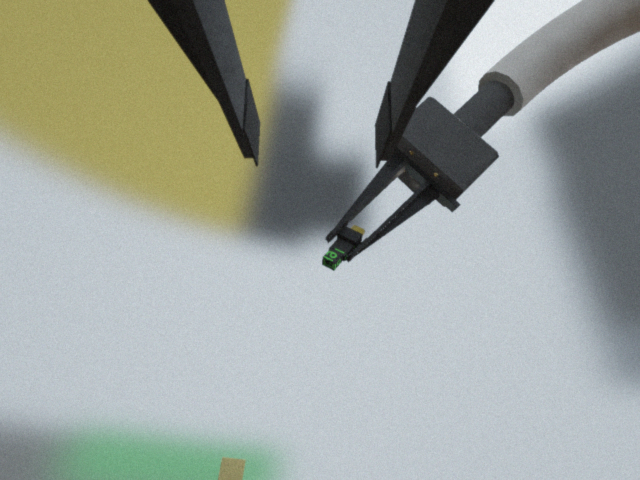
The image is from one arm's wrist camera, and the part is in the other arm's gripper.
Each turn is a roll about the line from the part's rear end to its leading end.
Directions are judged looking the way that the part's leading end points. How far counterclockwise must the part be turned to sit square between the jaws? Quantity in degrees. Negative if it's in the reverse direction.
20
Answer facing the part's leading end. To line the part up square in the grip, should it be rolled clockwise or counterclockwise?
clockwise
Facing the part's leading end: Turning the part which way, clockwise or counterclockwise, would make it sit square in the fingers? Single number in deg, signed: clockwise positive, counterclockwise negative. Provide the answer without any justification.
20
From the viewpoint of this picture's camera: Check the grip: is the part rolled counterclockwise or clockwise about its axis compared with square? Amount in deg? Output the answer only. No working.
counterclockwise, 20 degrees
